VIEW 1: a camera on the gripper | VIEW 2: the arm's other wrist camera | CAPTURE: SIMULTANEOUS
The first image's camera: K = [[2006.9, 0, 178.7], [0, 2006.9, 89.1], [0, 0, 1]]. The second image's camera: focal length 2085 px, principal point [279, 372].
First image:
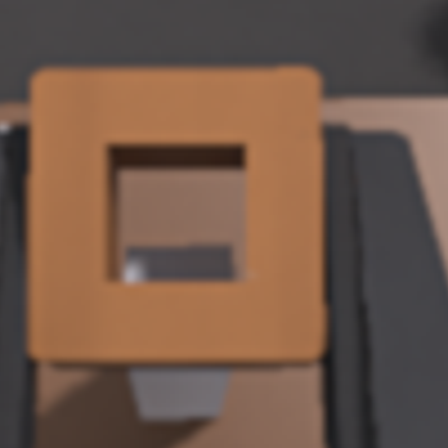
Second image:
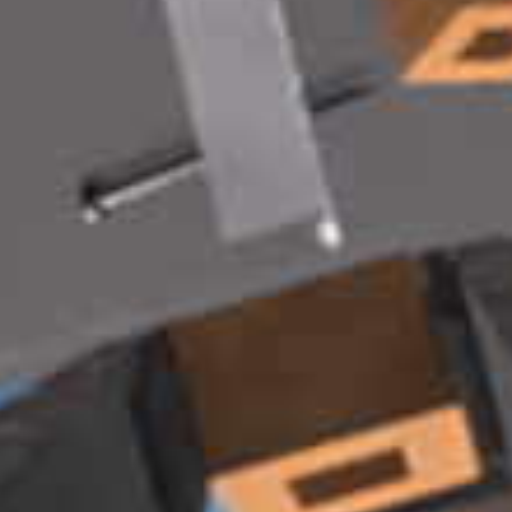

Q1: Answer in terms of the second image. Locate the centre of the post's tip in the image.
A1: [283, 244]
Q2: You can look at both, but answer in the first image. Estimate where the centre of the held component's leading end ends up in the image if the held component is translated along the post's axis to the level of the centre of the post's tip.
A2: [181, 246]
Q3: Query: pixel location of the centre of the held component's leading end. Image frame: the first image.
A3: [181, 234]
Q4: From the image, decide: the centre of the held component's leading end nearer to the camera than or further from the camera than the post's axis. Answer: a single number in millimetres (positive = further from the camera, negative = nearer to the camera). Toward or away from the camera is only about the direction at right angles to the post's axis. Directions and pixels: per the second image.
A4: 3.6
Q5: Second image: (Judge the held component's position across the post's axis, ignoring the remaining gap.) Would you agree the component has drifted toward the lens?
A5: No
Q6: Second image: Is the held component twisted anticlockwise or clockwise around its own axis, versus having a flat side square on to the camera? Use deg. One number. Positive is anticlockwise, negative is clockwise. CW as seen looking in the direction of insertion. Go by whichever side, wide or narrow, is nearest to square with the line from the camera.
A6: 3
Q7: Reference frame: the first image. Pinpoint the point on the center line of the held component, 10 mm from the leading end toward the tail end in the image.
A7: [176, 216]
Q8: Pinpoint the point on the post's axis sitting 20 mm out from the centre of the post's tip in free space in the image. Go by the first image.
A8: [180, 254]
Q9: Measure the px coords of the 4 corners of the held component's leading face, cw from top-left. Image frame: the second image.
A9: [163, 322], [411, 245], [434, 332], [212, 400]
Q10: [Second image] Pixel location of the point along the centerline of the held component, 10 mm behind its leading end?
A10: [343, 457]
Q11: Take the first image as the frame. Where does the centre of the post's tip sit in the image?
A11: [179, 299]
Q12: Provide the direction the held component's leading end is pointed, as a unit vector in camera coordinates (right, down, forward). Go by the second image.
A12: [-0.25, -0.90, 0.35]
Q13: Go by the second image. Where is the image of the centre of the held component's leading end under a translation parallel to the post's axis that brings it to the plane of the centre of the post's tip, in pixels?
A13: [289, 261]
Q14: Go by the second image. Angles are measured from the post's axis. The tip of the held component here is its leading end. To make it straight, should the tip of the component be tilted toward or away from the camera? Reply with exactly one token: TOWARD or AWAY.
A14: TOWARD
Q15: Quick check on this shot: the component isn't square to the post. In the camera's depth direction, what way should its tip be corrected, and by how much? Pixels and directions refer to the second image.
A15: Toward the camera, 3°
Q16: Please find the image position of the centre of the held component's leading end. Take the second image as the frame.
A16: [306, 327]
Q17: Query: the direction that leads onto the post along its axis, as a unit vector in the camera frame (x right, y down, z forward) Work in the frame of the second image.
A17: [-0.23, -0.93, 0.29]
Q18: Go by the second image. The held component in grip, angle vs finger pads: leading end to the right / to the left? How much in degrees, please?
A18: left, 2°
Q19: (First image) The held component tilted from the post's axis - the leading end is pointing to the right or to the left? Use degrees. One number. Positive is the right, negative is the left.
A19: 2
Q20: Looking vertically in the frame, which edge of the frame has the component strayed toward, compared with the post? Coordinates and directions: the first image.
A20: The top edge
